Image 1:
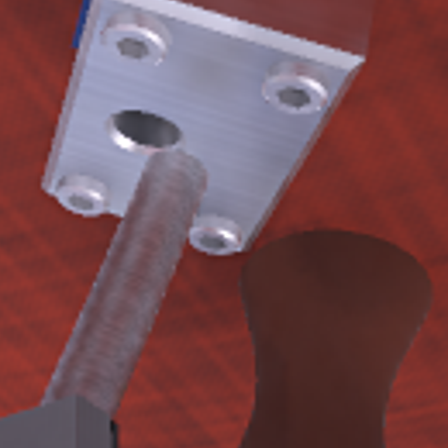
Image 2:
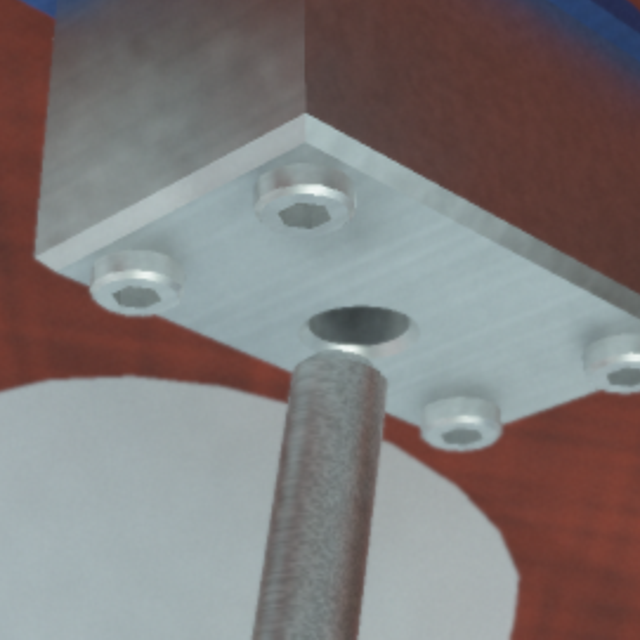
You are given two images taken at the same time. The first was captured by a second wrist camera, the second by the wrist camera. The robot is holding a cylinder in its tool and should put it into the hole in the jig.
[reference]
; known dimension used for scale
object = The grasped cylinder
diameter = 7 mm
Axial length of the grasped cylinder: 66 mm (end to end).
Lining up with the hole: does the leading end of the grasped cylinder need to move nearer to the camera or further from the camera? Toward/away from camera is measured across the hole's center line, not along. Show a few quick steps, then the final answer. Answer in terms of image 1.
Image 1: tip at (181, 162), hole at (145, 134)
Image 2: tip at (342, 363), hole at (359, 333)
Let g be the gap along the axis, d the offset away from image 1's camera, and s the offset to the right in image 1
s ≈ 4.7 mm
In image 1 it looks 1.9 mm out along the axis: 0.86 g + 0.51 d - 0.01 s = 1.9
In image 2 it looks -1.3 mm across the axis (right is positive): 0.72 d + 0.7 s = -1.3
Solving: g = 6.0 mm, d = -6.4 mm
=> Further
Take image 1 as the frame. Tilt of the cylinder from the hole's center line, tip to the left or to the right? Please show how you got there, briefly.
Tip at (181, 162)
20 mm back along its center line: (119, 313)
If it were straight, that would be at (135, 328)
The difference has a component of 19.6 px to the left
At about 10.1 px/mm, that's 19.6 / 10.1 = 1.9 mm
Its back end leans asin(1.9 / 20) = 5° that way, so its tip points to the right
=> Right
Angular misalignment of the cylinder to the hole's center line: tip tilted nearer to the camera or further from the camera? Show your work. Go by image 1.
Tip at (181, 162)
20 mm back along its center line: (119, 313)
If it were straight, that would be at (135, 328)
The difference has a component of 8.5 px nearer to the camera
At about 3.8 px/mm, that's 8.5 / 3.8 = 2.2 mm
Its back end leans asin(2.2 / 20) = 6° that way, so its tip points further from the camera
=> Further
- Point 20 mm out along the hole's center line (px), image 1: (99, 287)
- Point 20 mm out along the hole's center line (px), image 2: (367, 589)
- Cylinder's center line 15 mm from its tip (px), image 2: (314, 566)
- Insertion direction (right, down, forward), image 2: [0.01, -0.81, 0.59]
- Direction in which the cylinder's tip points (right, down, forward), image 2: [0.16, -0.80, 0.58]
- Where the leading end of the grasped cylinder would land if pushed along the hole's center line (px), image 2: (340, 288)
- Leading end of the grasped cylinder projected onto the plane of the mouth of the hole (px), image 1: (193, 116)
